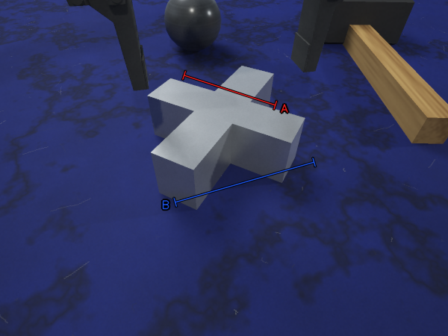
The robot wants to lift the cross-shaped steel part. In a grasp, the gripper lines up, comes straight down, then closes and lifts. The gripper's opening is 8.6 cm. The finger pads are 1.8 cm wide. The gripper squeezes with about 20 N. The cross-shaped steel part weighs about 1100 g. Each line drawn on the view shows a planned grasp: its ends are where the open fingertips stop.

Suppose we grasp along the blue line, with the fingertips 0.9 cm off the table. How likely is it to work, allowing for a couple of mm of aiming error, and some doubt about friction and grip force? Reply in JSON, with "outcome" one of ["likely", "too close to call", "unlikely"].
{"outcome": "unlikely"}
